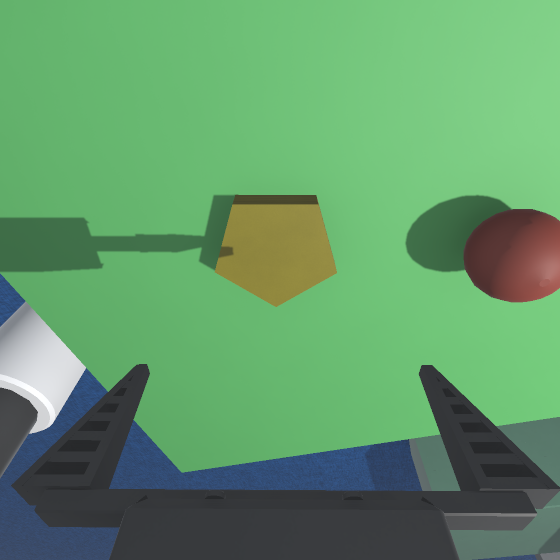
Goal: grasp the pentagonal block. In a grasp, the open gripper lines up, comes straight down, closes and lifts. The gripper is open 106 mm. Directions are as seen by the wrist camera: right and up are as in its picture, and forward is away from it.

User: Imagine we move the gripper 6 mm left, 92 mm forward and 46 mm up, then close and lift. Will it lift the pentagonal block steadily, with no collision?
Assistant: Yes
